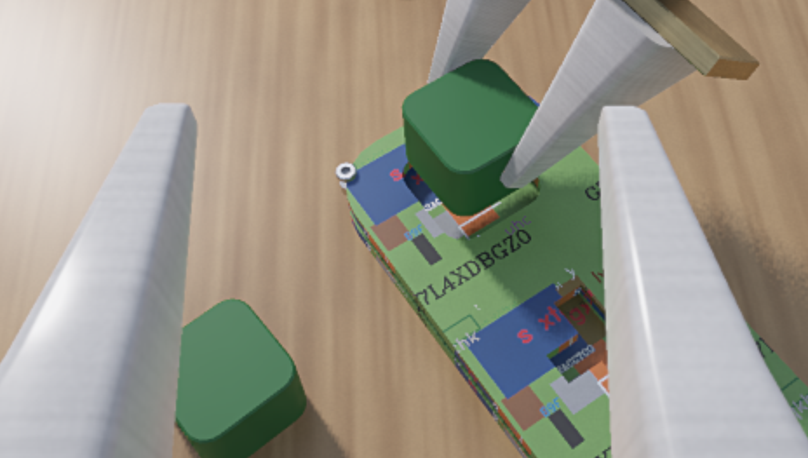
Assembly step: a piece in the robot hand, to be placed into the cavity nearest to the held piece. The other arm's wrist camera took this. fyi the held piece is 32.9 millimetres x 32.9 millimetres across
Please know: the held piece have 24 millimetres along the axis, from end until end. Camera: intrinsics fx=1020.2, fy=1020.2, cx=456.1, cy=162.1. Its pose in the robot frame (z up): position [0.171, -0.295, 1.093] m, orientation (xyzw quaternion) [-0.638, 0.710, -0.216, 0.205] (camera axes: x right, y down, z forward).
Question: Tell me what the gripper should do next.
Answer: It's lined up and straight, so slide it straight in.

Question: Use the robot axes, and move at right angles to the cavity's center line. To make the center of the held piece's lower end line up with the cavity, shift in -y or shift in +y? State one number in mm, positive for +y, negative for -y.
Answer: 1

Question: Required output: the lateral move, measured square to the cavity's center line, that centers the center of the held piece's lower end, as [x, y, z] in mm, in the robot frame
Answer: [0.7, 0.6, 0.0]

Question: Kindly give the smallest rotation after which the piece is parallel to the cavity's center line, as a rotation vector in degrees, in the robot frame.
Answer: [0, 0, 0]

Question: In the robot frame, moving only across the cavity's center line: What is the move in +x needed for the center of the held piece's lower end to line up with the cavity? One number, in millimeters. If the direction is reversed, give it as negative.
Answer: 1
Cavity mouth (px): (471, 179)
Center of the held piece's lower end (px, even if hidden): (473, 160)
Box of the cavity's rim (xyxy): [392, 117, 550, 248]
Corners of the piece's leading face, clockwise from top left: (400, 149), (485, 102), (547, 170), (460, 223)
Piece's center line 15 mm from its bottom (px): (473, 130)
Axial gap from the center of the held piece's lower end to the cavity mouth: 12 mm
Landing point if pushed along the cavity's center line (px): (473, 181)
